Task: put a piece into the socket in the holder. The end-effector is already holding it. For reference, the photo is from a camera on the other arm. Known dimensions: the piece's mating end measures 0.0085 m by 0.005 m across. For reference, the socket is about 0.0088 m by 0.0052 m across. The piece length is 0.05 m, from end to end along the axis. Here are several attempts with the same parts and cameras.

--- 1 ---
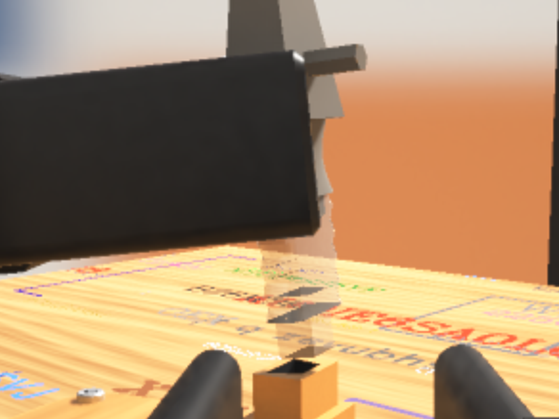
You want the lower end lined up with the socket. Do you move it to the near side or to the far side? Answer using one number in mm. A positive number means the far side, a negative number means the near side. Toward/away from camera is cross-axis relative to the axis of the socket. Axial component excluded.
+1.5

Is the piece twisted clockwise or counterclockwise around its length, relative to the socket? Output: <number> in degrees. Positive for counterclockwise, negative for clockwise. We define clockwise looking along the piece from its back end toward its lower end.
-2

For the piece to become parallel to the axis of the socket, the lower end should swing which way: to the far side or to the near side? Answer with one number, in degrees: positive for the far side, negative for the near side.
+2

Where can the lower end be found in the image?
(309, 352)

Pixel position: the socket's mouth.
(296, 367)

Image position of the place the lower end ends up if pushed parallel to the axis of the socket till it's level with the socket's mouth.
(309, 369)

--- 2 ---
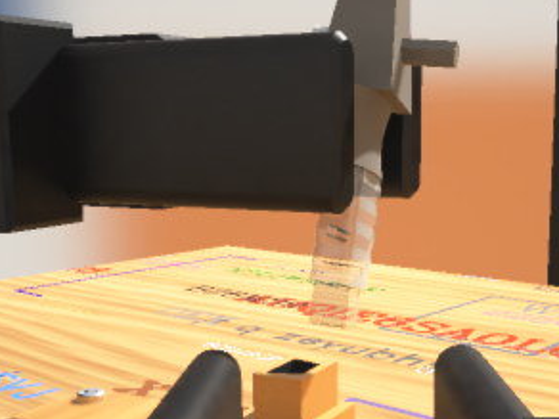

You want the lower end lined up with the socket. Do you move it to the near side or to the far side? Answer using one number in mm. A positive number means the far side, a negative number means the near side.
+1.5

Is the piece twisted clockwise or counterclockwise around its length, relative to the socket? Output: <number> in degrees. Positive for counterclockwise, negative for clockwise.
+10

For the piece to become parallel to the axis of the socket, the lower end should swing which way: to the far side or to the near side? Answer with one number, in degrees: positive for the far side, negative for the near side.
+11

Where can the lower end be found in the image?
(333, 326)

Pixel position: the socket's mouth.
(296, 367)

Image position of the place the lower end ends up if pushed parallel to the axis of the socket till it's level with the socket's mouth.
(333, 369)

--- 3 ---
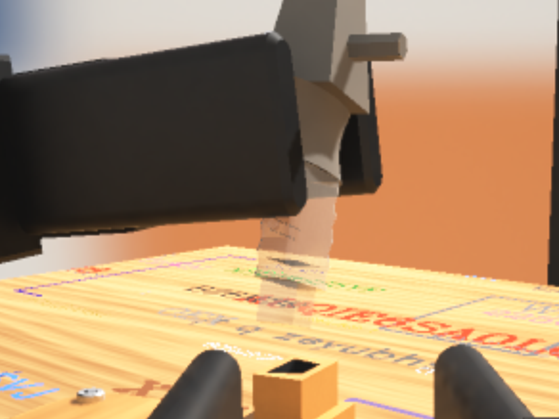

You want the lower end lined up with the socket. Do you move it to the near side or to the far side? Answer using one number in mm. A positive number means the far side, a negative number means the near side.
+4.3

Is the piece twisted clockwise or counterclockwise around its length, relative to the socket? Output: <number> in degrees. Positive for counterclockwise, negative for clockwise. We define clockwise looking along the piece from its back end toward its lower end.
+1

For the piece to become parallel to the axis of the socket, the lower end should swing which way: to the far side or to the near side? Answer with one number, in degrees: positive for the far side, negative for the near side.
+16

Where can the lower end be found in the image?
(286, 325)

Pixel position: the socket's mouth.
(296, 367)

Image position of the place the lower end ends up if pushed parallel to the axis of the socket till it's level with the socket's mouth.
(286, 375)

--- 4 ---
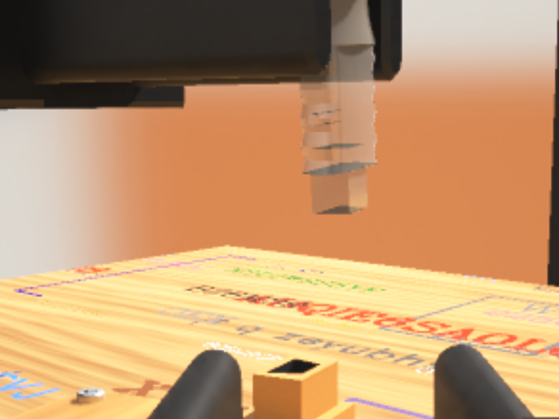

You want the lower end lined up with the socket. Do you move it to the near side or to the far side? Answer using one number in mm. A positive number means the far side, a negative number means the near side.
+2.2

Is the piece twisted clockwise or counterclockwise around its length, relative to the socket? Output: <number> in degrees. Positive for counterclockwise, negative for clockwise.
0

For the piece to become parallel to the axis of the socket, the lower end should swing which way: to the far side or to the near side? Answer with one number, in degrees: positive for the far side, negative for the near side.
-3

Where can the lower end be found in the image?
(342, 210)

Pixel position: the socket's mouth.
(296, 367)

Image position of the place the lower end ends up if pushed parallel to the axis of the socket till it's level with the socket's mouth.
(343, 370)

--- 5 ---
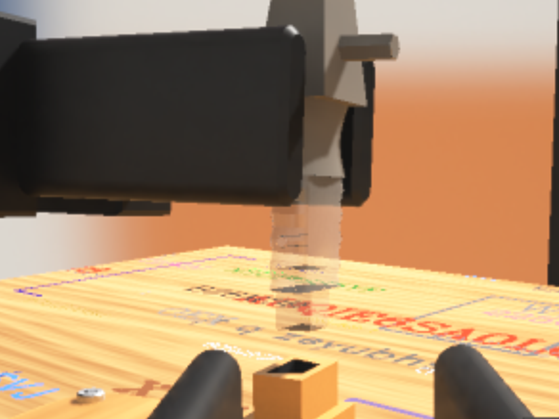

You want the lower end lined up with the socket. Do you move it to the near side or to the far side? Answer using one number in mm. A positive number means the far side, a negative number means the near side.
-1.9

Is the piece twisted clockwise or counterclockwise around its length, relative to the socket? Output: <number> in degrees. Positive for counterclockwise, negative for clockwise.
+1

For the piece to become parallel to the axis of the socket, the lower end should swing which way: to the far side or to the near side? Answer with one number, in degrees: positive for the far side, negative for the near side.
+5

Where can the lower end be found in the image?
(304, 328)

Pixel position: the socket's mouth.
(296, 367)

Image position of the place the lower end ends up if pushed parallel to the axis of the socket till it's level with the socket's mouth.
(304, 363)

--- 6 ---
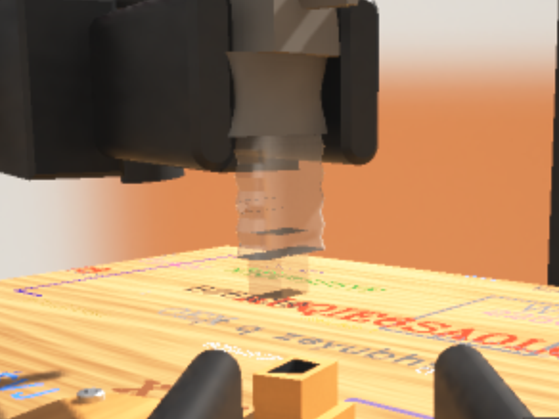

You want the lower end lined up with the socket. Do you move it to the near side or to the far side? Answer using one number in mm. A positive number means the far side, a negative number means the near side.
+2.2

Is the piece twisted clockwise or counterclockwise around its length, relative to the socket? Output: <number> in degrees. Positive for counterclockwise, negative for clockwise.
-12

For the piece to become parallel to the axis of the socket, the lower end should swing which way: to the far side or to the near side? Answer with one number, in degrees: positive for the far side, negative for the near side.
0

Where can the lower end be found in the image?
(282, 294)

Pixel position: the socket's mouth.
(296, 367)

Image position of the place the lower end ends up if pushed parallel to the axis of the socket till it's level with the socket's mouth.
(283, 371)

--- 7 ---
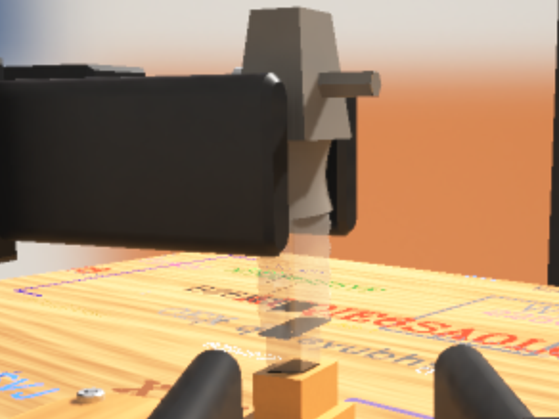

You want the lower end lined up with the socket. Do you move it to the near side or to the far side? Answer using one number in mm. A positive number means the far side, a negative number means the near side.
0.0

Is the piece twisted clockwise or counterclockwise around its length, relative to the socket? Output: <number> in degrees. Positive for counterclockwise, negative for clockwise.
0

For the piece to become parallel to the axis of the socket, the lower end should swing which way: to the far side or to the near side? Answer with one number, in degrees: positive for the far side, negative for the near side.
0

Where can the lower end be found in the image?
(296, 366)

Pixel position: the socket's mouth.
(296, 367)

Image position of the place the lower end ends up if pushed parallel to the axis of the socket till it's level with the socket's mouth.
(296, 367)
